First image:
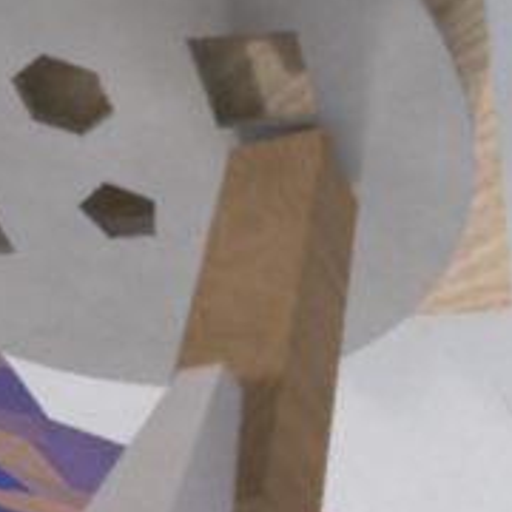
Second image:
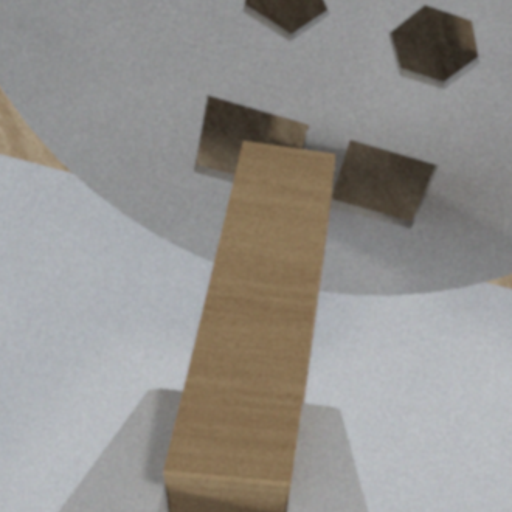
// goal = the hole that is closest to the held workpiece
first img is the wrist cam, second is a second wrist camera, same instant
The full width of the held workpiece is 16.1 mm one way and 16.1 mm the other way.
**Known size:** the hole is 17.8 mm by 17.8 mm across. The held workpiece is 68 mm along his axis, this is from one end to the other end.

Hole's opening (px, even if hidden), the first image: [292, 201]
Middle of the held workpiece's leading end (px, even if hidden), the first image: [296, 174]
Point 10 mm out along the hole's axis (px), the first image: [285, 241]
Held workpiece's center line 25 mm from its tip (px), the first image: [276, 282]
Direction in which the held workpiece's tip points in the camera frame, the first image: [0.00, -0.76, 0.65]
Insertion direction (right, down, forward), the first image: [0.00, -0.77, 0.63]
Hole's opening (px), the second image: [250, 149]
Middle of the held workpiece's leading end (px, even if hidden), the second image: [288, 180]
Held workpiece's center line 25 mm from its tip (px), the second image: [270, 279]
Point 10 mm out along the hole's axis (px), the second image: [240, 185]
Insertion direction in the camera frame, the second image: [0.02, -0.76, 0.65]
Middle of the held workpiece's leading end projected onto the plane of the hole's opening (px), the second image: [289, 172]
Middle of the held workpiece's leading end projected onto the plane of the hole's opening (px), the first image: [297, 164]
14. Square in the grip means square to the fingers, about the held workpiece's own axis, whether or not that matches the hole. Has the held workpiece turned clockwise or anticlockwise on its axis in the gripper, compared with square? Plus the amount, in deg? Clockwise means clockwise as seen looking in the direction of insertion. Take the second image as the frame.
0°
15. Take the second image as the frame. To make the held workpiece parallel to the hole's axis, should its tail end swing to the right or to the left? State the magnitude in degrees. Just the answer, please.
1° left
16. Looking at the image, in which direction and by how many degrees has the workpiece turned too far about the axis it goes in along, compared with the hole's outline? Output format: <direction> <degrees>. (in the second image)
counterclockwise 10
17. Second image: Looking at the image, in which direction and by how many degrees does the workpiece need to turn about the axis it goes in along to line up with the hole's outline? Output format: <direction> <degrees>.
clockwise 10
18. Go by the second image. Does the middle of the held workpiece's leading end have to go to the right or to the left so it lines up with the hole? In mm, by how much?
7.8 mm left
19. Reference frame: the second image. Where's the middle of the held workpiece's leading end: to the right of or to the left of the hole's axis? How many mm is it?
7.8 mm right
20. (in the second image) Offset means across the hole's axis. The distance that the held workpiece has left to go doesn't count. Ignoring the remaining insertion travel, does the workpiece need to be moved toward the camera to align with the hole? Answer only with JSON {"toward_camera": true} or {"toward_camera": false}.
{"toward_camera": true}
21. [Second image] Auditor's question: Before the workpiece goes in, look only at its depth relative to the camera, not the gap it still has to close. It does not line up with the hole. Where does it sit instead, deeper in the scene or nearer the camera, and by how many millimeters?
Deeper in the scene, 2.9 mm
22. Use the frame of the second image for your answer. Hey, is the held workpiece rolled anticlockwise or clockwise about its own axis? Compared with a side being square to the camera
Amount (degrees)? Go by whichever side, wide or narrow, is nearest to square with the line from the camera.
6° anticlockwise
